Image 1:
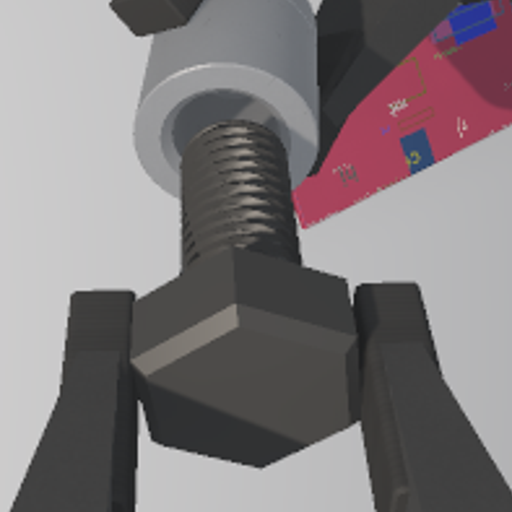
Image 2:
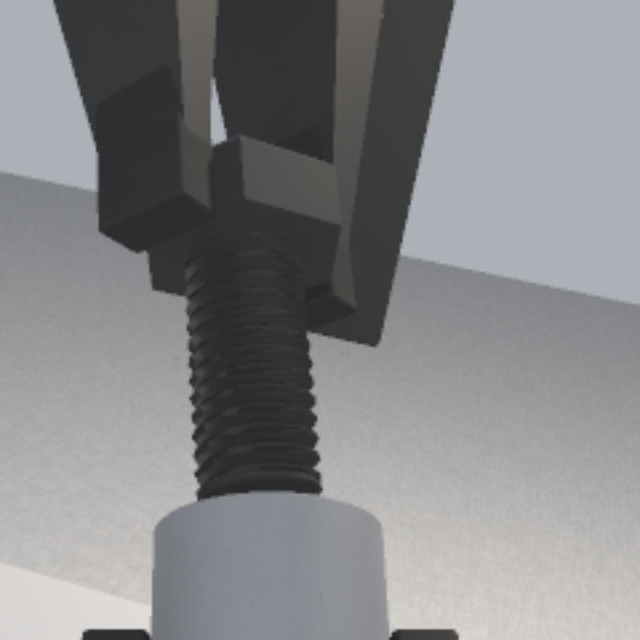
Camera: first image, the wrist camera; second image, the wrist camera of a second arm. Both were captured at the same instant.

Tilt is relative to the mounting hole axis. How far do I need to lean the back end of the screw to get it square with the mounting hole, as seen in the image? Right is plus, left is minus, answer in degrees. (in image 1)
-5°

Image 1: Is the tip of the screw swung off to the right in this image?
No.

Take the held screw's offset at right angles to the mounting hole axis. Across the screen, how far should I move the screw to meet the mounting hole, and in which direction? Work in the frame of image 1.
1.9 mm to the left

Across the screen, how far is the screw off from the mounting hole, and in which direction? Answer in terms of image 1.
1.9 mm to the right
